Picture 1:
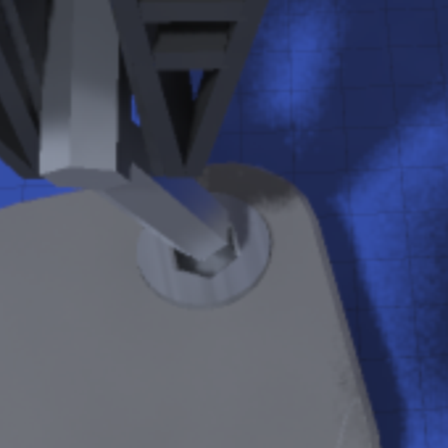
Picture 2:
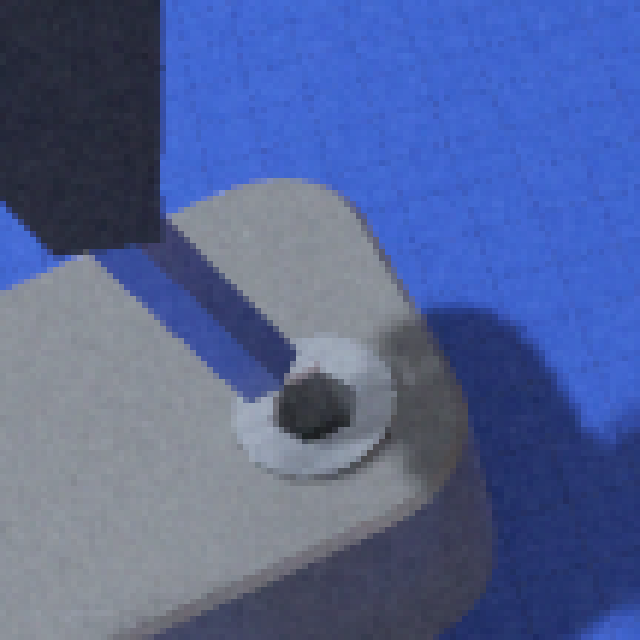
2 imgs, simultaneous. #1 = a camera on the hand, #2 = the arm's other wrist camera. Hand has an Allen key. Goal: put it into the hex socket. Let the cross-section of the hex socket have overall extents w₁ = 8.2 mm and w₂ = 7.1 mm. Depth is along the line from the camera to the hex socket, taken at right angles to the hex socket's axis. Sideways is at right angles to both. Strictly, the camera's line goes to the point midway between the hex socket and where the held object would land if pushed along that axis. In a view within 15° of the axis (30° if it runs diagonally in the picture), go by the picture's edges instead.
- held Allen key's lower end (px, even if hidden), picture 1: [200, 229]
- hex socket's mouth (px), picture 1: [203, 246]
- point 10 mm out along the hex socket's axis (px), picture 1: [193, 198]
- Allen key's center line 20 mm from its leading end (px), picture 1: [145, 184]
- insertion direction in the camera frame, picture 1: [-0.02, 0.51, 0.86]
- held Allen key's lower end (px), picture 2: [267, 371]
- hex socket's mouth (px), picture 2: [313, 403]
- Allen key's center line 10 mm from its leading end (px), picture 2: [202, 308]
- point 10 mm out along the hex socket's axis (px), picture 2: [290, 343]
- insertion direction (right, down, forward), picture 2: [0.14, 0.57, 0.81]
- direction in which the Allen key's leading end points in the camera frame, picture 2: [0.49, 0.56, 0.67]
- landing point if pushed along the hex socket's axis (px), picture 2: [286, 416]
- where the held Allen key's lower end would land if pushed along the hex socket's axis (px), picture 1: [208, 266]

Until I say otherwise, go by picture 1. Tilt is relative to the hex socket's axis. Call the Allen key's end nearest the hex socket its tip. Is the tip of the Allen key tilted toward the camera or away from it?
away

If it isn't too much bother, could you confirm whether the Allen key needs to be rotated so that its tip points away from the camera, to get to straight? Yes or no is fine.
No

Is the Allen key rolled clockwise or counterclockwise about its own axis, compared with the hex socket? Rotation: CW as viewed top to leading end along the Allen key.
clockwise

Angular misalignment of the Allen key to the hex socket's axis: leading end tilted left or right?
right

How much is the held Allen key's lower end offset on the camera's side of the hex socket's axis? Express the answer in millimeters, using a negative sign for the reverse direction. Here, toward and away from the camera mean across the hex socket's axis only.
+2.9

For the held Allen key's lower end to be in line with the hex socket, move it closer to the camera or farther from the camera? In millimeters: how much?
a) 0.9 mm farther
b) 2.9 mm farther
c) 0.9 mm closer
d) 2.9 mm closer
b
